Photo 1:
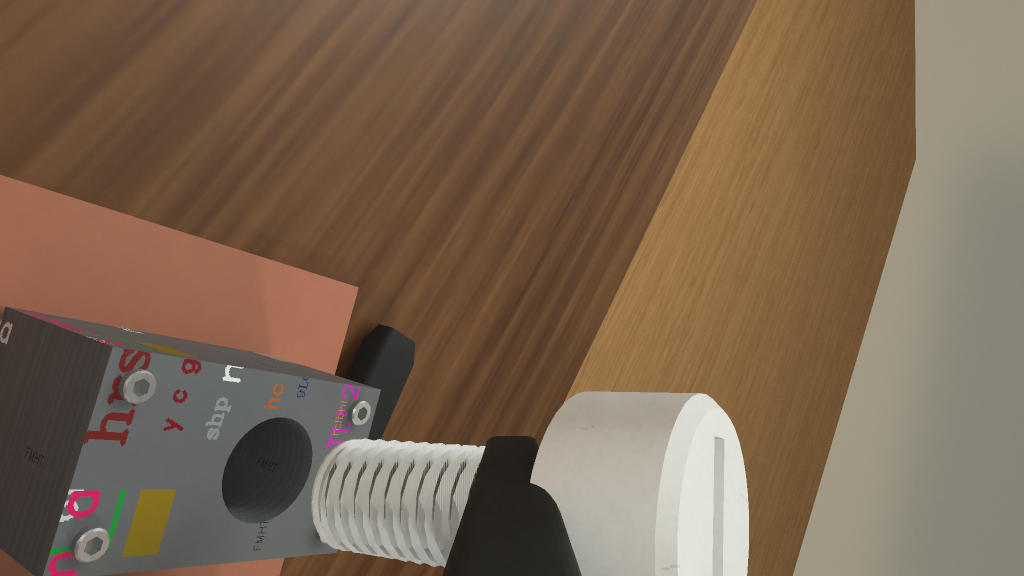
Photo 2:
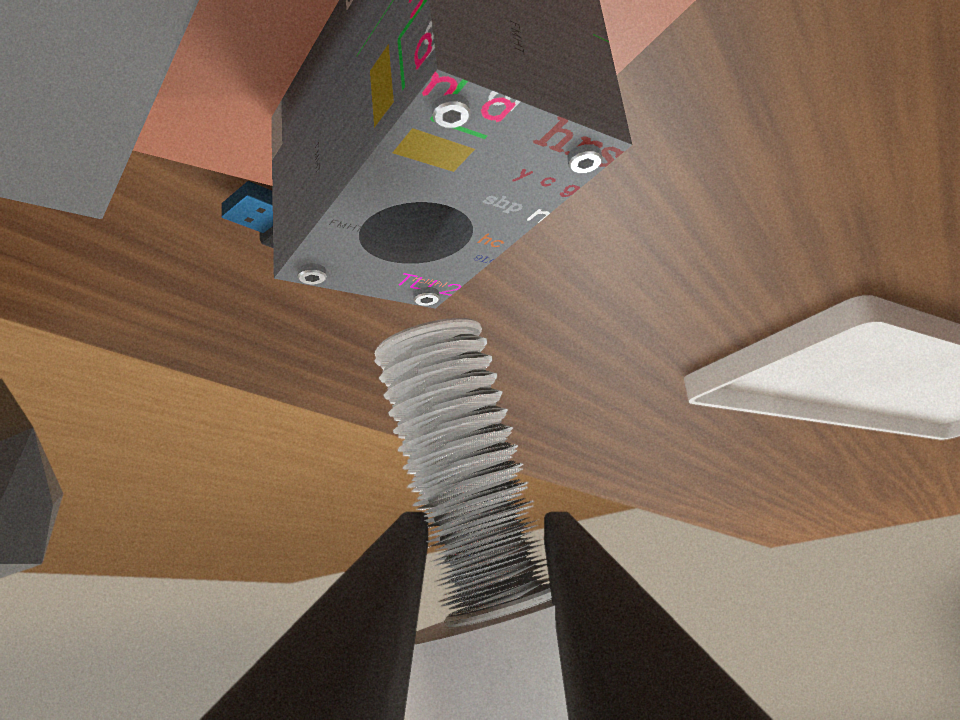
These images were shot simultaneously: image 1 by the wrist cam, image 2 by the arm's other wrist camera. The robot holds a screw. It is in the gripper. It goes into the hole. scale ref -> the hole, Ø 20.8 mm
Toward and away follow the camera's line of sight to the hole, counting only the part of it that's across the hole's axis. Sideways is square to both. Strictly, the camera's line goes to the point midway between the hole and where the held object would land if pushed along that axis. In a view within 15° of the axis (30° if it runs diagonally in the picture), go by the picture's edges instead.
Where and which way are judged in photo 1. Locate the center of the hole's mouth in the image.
(269, 470)

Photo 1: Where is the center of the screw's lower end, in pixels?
(348, 493)

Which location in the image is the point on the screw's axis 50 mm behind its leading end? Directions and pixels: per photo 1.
(603, 522)

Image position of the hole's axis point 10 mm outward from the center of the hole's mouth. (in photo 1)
(303, 485)

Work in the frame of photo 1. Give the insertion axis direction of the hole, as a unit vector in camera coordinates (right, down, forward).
[-0.81, -0.15, 0.56]

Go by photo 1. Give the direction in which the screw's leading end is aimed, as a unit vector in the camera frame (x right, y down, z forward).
[-0.86, 0.05, 0.51]

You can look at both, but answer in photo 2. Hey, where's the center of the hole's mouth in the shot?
(416, 234)

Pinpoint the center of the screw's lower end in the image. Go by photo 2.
(427, 338)

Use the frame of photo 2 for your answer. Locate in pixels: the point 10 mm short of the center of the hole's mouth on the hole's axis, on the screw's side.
(421, 283)

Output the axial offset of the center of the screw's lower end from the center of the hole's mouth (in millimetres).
19.6 mm

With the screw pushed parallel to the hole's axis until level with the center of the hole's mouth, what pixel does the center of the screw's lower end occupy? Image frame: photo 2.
(418, 241)

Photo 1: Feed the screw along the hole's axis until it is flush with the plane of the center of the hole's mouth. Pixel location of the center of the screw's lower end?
(279, 462)

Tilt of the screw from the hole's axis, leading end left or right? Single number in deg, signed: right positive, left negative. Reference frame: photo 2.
-9.6

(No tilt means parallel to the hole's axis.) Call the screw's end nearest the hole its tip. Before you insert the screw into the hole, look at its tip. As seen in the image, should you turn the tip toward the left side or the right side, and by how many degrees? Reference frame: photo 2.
The right side, 9.6 degrees

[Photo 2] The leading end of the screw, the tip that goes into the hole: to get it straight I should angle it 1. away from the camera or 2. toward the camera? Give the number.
1

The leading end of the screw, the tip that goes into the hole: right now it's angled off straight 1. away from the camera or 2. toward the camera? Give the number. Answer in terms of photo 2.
2

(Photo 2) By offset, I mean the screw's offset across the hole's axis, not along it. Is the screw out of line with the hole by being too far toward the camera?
No

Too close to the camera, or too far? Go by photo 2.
Too far.

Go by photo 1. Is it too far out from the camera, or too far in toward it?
Too far out from the camera, 1.4 mm.

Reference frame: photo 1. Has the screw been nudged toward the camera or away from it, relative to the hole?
Away from it
